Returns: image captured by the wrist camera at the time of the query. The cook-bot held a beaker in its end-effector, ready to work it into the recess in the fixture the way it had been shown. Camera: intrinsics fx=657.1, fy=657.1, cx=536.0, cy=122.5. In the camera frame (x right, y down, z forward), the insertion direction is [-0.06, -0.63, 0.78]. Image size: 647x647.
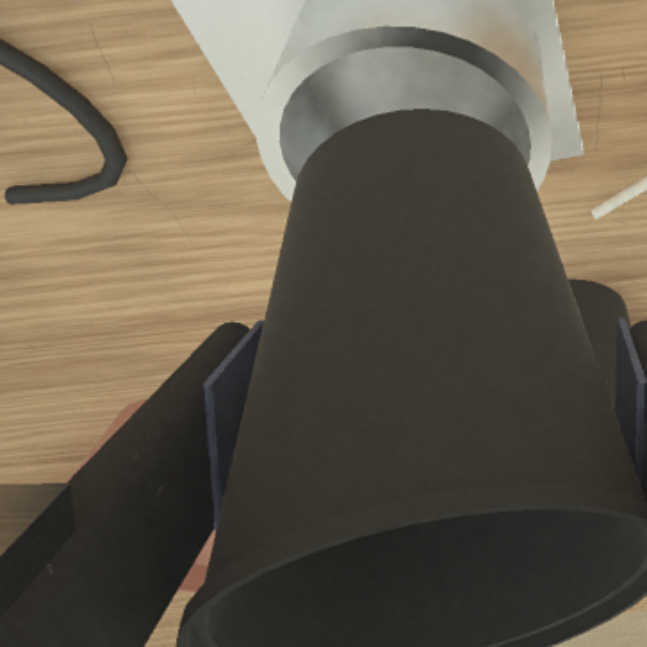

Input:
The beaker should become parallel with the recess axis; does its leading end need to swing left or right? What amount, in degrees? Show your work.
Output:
Leading end at (417, 201)
50 mm back along its center line: (433, 450)
If it were straight, that would be at (390, 455)
The difference has a component of 42.1 px right
At about 7.11 px/mm, that's 42.1 / 7.11 = 5.9 mm
Its back end leans asin(5.9 / 50) = 7° that way, so its leading end points left
Answer: right, 7°
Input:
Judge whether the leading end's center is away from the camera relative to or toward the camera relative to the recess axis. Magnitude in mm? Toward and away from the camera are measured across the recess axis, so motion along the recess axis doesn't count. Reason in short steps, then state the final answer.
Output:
Leading end at (417, 201), recess at (408, 151)
Gap along the axis ≈ 13.4 mm
Pushed straight in, it lands at (421, 157)
Its miss has a component of 4.2 px away from the camera
Scale that way ≈ 3.46 px/mm
Offset = 4.2 / 3.46 = 1.2 mm
Answer: away, 1.2 mm
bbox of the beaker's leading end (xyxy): [293, 109, 531, 277]
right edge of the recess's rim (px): (528, 164)
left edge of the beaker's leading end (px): (293, 200)
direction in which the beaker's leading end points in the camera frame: [-0.18, -0.62, 0.76]
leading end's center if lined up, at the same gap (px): (402, 196)
